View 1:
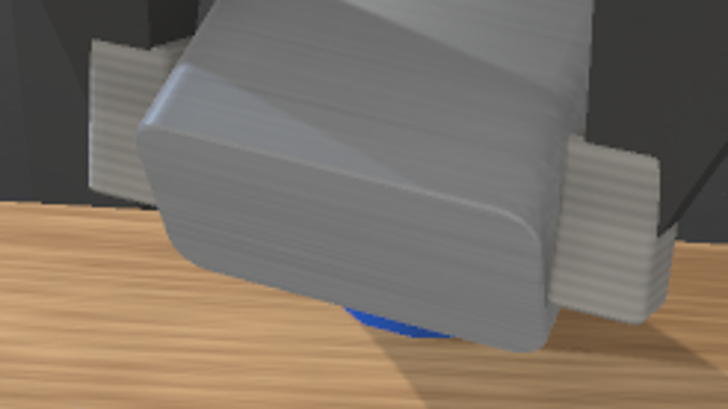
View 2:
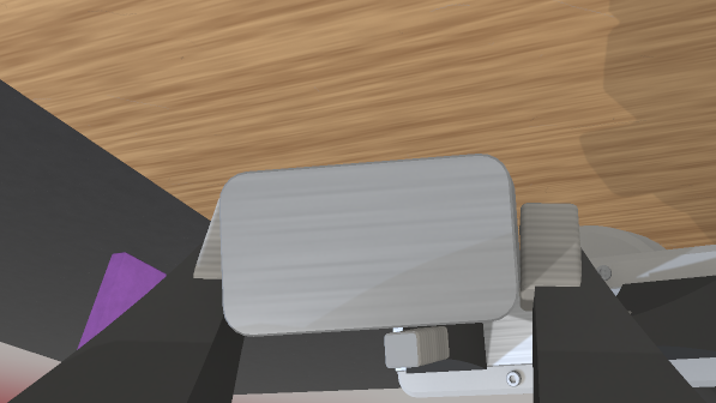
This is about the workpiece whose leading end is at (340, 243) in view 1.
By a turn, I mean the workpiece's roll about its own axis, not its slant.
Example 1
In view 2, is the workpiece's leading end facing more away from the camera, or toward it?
away
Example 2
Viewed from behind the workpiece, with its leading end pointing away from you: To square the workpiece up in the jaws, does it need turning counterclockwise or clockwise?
clockwise
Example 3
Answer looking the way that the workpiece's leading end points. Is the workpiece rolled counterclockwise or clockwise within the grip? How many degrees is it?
5° counterclockwise
